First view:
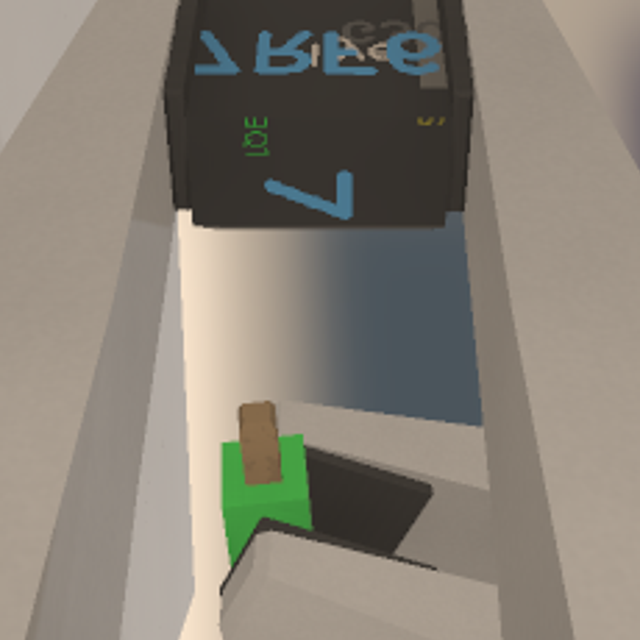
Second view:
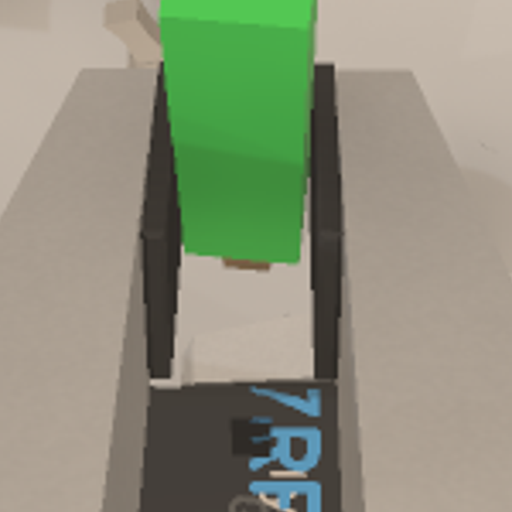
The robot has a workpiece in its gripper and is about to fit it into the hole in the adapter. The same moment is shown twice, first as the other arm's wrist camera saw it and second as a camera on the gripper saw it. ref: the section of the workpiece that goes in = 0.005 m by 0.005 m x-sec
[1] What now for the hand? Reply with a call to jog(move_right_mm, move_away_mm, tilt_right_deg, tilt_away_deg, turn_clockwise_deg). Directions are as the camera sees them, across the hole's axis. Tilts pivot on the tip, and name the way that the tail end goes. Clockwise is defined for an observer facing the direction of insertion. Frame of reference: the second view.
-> jog(-0.2, -3.4, 0, 4, -5)
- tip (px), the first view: (256, 412)
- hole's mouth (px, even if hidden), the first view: (274, 147)
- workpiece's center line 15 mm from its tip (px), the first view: (265, 488)
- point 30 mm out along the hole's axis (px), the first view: (279, 336)
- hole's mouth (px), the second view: (250, 437)
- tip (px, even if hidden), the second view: (249, 253)
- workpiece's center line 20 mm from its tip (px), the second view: (247, 166)
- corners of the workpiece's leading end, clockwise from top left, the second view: (234, 236), (267, 240), (264, 270), (230, 267)
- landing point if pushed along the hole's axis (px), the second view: (251, 413)
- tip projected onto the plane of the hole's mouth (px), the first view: (246, 148)

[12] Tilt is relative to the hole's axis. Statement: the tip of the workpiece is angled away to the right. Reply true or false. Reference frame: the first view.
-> false
